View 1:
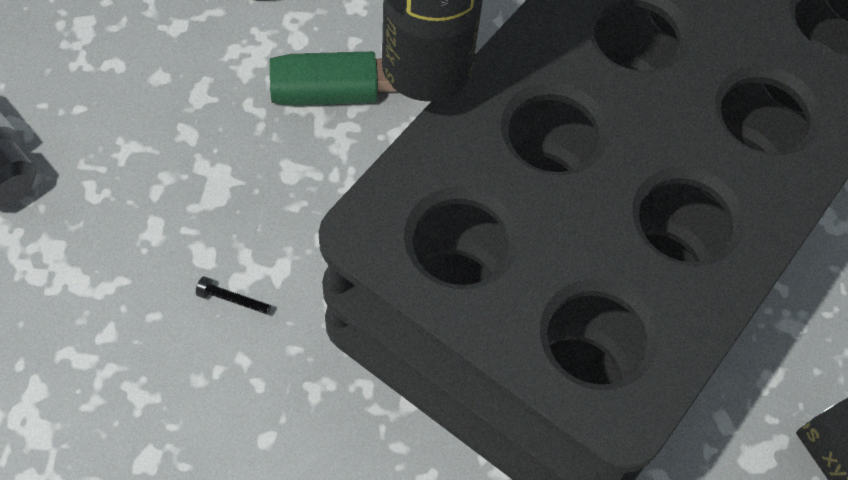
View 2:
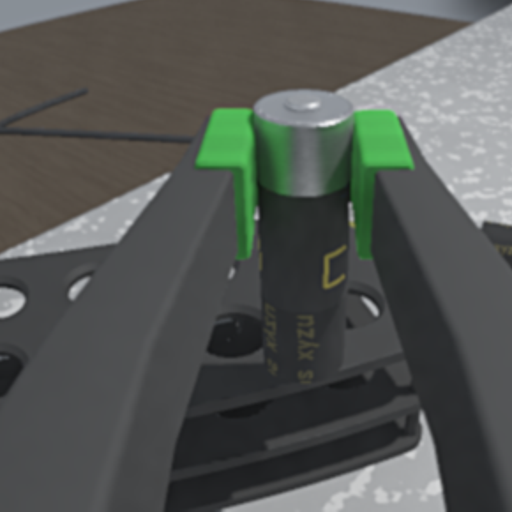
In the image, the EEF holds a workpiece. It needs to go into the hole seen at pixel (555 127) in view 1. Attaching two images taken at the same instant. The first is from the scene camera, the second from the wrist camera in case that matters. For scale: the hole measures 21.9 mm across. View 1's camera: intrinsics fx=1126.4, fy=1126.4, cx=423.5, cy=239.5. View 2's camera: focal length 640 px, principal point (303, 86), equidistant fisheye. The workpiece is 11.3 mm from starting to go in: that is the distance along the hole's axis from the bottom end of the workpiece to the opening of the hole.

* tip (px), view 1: (427, 64)
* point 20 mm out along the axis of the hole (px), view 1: (568, 79)
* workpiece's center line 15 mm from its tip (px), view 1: (430, 24)
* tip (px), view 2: (303, 356)
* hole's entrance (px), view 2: (231, 329)
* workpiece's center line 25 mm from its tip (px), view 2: (303, 281)
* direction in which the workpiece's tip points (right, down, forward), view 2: [0.00, 0.95, 0.32]
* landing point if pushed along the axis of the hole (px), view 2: (303, 386)
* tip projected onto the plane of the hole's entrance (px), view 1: (424, 92)
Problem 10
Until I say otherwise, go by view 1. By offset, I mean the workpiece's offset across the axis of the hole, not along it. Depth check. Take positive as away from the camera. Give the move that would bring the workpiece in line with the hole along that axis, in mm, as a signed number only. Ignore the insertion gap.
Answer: -4
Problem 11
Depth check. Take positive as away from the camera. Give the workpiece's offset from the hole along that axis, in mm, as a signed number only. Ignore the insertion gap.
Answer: +4
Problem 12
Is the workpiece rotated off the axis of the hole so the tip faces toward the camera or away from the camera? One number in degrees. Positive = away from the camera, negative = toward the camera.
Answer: 0
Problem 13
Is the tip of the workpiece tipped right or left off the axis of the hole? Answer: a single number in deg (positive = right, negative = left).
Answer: 0
